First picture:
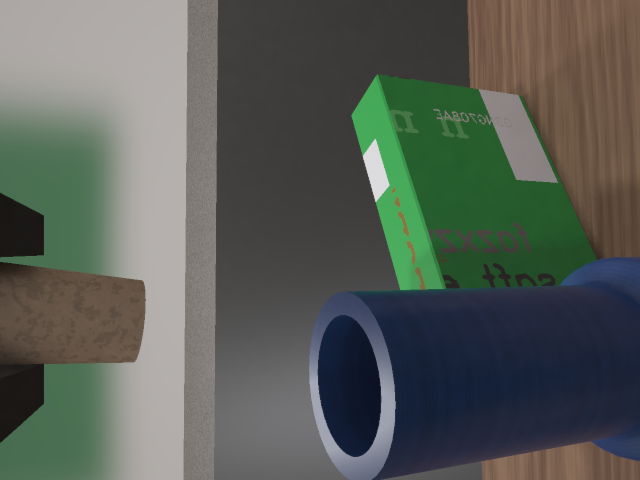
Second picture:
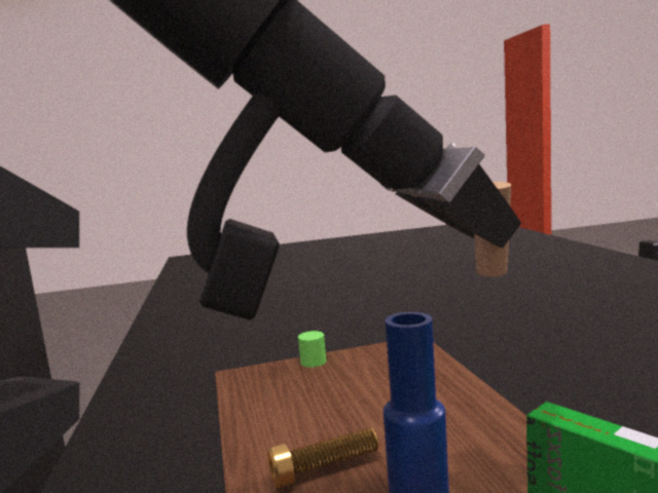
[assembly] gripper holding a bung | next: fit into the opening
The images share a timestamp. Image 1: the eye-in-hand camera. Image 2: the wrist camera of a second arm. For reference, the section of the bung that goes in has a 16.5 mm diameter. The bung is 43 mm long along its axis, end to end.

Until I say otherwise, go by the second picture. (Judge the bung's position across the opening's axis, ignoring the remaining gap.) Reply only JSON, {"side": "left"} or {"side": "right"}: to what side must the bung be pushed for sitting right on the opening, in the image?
{"side": "left"}

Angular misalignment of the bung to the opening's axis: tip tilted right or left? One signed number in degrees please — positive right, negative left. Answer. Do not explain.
-1.0

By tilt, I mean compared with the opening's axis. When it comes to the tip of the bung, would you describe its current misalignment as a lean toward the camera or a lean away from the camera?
Away

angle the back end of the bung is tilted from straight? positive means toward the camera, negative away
+6.2°

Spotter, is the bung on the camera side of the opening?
No
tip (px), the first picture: (137, 320)
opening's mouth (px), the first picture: (346, 384)
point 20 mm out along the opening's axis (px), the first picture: (185, 400)
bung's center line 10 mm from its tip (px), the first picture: (77, 317)
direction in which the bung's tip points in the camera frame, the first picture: [0.89, 0.12, 0.43]
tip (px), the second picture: (491, 271)
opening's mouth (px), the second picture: (408, 319)
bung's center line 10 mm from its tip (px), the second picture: (491, 252)
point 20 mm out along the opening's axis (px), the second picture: (406, 280)
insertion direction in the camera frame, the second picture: [0.08, 0.98, 0.19]
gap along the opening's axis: 19.7 mm
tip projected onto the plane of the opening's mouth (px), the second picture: (492, 309)
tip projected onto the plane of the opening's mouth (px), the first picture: (243, 316)
